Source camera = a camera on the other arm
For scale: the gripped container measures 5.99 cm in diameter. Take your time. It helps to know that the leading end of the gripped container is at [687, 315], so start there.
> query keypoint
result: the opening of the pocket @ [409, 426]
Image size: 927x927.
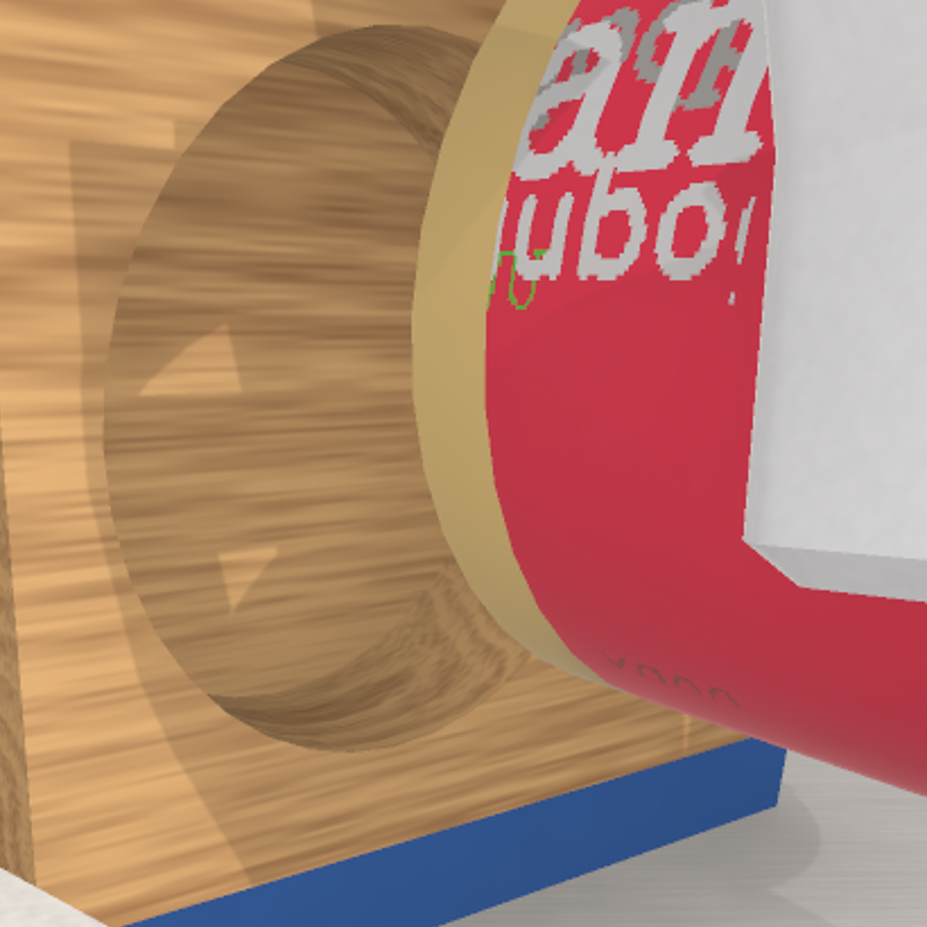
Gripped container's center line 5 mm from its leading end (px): [738, 316]
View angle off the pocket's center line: 41 degrees
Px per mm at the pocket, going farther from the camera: 7.8
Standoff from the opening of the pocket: 26.6 mm
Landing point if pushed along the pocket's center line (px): [462, 308]
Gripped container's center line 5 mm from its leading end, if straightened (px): [740, 316]
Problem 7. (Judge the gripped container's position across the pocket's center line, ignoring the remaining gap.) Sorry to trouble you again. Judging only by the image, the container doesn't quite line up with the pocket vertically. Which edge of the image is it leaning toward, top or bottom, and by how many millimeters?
Top, 11.1 mm
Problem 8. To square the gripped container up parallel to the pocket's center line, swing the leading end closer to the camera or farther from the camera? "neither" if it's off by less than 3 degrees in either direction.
neither
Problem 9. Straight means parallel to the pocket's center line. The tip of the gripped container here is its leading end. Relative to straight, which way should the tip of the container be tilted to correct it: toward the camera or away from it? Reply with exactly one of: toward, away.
toward
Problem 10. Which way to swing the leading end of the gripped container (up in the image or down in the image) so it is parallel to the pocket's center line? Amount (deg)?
0 degrees
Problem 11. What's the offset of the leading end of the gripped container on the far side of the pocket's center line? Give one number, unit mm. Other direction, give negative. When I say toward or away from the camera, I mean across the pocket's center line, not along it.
5.2
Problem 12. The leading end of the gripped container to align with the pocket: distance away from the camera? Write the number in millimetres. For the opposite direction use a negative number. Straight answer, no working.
-5.2
